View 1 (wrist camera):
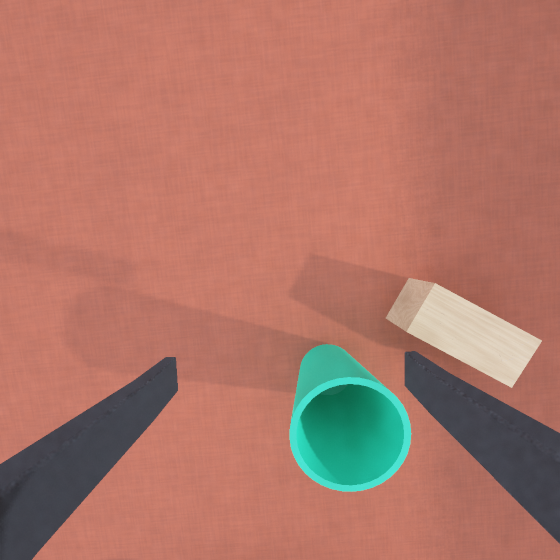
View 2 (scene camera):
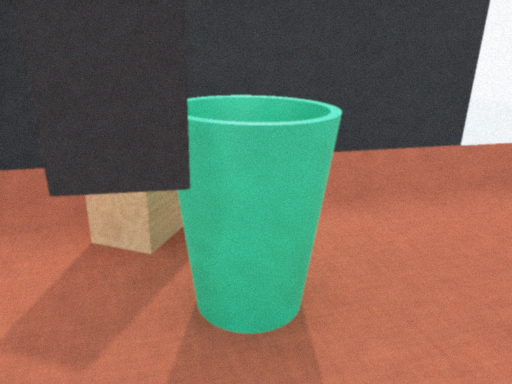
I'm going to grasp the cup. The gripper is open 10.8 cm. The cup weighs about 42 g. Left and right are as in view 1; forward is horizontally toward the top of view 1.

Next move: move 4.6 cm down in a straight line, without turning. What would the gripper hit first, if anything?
Nothing
